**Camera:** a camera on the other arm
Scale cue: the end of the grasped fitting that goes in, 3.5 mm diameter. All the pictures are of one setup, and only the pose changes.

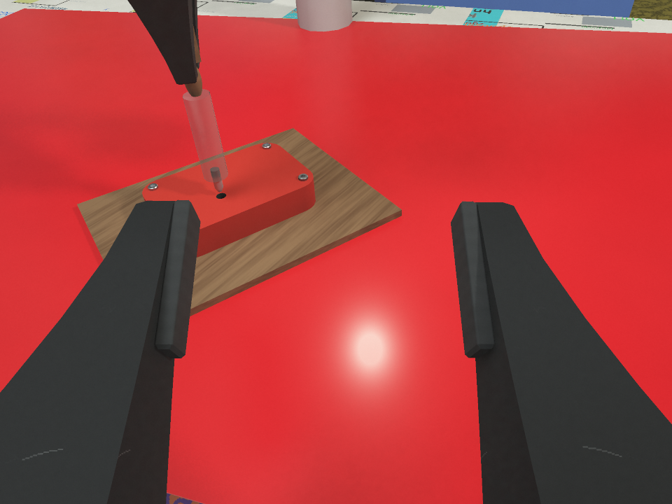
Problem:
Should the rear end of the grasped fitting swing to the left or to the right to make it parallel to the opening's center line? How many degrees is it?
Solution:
0.0°
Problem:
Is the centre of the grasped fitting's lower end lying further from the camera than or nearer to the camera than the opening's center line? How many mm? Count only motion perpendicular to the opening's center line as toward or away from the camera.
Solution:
0.0 mm
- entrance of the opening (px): [221, 195]

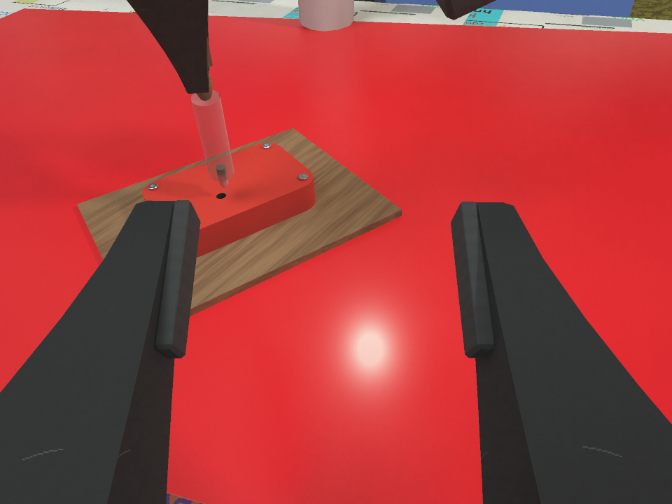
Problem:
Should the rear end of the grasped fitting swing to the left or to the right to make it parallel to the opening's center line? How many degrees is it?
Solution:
left, 0.8°
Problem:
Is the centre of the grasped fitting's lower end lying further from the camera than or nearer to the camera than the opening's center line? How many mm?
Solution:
nearer, 3.3 mm
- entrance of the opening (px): [221, 195]

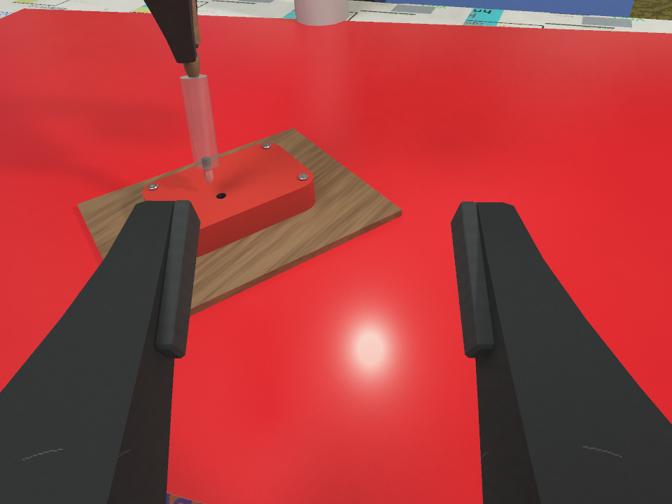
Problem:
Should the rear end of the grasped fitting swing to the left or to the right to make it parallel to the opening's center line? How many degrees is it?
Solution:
left, 5.5°
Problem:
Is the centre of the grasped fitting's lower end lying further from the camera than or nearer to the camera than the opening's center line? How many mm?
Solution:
further, 2.0 mm
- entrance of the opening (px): [221, 195]

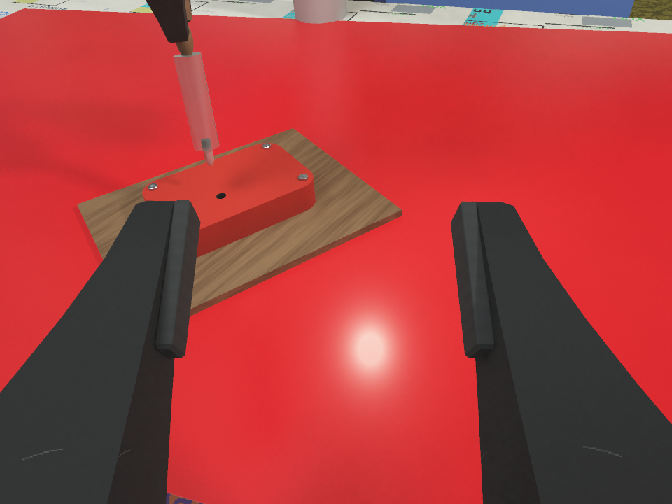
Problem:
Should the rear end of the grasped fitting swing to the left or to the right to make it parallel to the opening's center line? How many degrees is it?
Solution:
left, 1.8°
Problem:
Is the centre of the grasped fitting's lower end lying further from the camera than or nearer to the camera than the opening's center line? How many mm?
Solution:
further, 1.7 mm
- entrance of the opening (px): [221, 195]

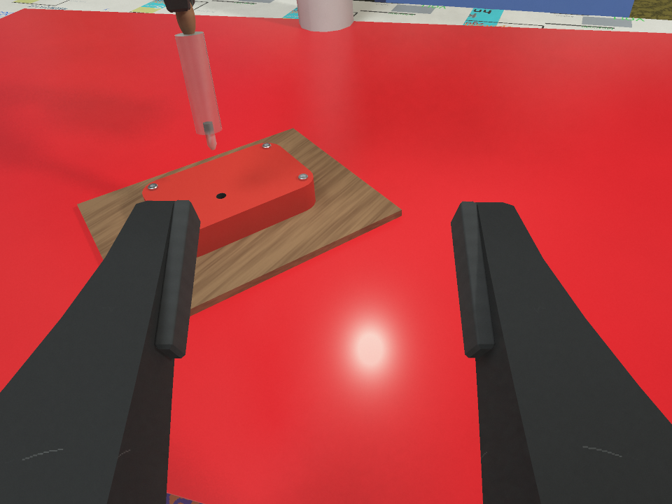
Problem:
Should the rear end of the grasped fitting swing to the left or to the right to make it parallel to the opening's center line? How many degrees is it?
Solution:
left, 1.8°
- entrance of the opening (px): [221, 195]

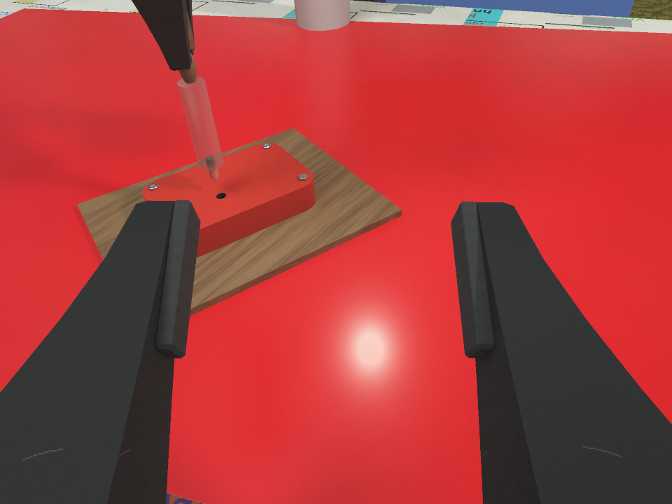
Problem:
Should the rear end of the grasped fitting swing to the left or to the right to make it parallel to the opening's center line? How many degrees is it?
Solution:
0.0°
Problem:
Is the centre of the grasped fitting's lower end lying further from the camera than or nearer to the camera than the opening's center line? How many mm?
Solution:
further, 2.6 mm
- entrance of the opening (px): [221, 195]

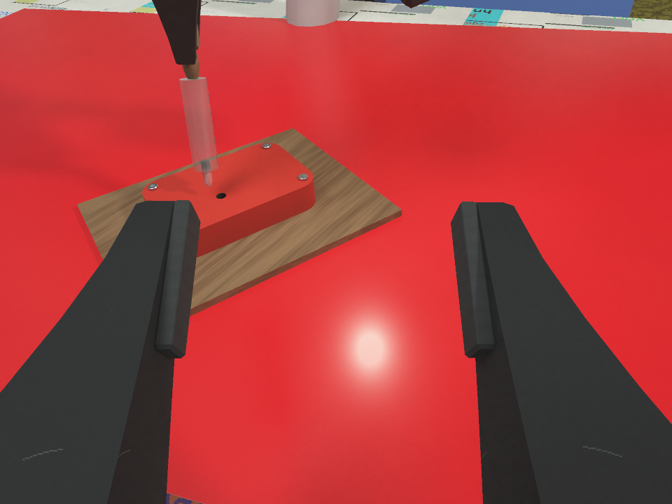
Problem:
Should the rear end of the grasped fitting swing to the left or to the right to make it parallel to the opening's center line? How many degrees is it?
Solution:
left, 5.7°
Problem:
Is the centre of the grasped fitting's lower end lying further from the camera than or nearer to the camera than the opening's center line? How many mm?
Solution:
nearer, 0.3 mm
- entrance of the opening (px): [221, 195]

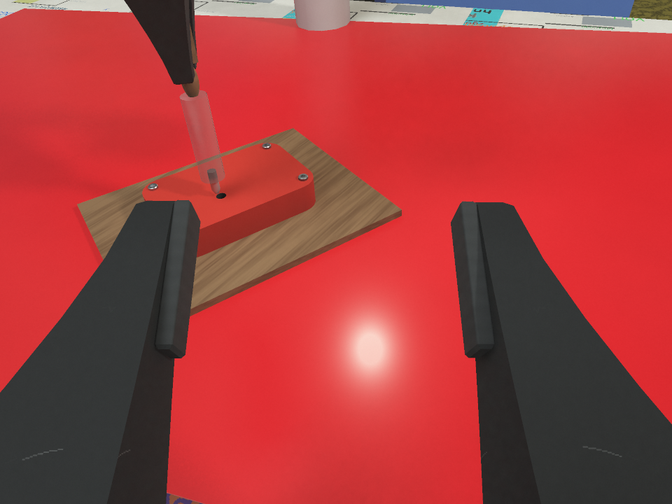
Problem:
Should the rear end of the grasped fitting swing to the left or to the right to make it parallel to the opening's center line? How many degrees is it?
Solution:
left, 0.5°
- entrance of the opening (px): [221, 195]
